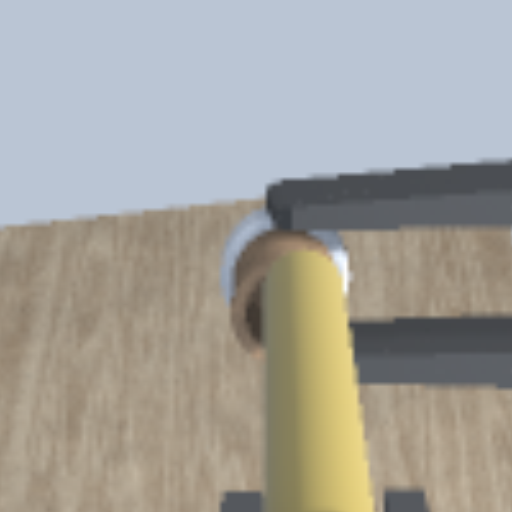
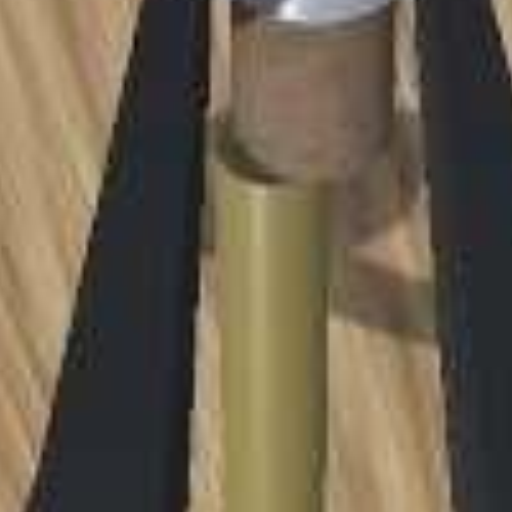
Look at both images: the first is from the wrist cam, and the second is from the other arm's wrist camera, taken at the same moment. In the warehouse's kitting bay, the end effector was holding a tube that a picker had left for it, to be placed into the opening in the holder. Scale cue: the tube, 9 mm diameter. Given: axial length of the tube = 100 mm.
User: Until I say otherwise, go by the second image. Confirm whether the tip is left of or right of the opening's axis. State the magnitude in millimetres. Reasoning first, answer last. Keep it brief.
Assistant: Tip at (272, 143), opening at (312, 124)
Gap along the axis ≈ 0.2 mm
Pushed straight in, it lands at (272, 142)
Its miss has a component of 40.3 px left
Scale that way ≈ 12.75 px/mm
Offset = 40.3 / 12.75 = 3.2 mm
=> Left, 3.2 mm
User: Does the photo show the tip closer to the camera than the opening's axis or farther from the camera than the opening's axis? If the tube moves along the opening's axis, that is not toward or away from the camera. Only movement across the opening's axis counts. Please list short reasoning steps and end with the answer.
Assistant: The second image: tip at (272, 143), opening at (312, 124)
The first image: tip at (303, 287), opening at (286, 314)
Let g be the gap along the axis, d the offset away from the second image's camera, and s the offset to the right in the second image
s ≈ -3.2 mm
In the second image it looks 1.5 mm out along the axis: 0.73 g - 0.69 d - 0.01 s = 1.5
In the first image it looks 2.1 mm across the axis (right is positive): -1.0 d - 0.03 s = 2.1
Solving: g = 0.1 mm, d = -2.0 mm
=> Closer
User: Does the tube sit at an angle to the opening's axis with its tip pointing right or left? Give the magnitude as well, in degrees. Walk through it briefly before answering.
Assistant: Tip at (272, 143)
30 mm back along its center line: (274, 403)
If it were straight, that would be at (274, 403)
The difference has a component of 0.0 px left
At about 11.75 px/mm, that's 0.0 / 11.75 = 0.0 mm
Its back end leans asin(0.0 / 30) = 0° that way
=> 0 deg
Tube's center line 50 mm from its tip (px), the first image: (313, 424)
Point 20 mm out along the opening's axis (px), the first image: (288, 363)
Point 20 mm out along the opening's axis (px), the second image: (311, 302)
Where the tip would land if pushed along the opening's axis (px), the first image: (303, 287)
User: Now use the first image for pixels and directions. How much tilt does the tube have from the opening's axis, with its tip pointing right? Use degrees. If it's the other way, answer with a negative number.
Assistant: 0
